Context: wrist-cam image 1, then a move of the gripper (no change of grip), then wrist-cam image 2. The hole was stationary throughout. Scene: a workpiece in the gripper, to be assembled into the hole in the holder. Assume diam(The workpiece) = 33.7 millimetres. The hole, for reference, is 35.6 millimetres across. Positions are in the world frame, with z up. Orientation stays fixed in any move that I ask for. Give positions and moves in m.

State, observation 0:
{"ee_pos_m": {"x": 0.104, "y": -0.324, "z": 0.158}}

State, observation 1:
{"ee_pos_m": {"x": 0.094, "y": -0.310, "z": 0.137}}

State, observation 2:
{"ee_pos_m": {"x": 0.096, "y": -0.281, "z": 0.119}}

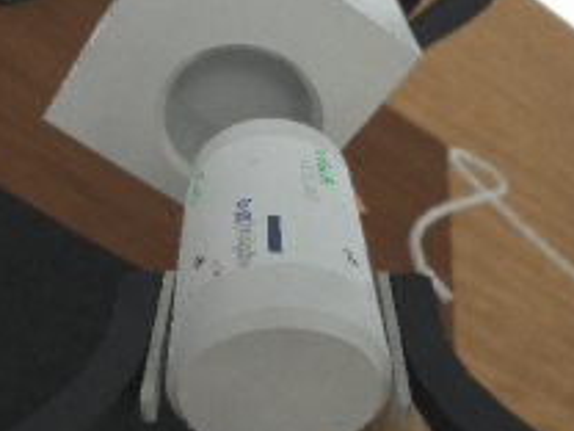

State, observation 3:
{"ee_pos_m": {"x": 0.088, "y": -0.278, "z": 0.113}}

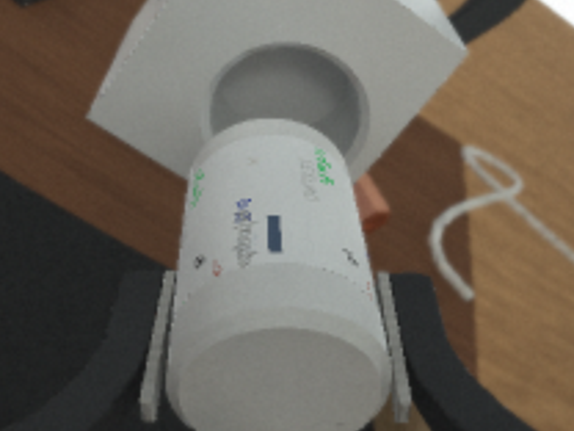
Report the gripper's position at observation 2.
{"x": 0.096, "y": -0.281, "z": 0.119}
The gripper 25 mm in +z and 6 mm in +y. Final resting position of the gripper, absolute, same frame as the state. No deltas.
{"x": 0.088, "y": -0.272, "z": 0.138}
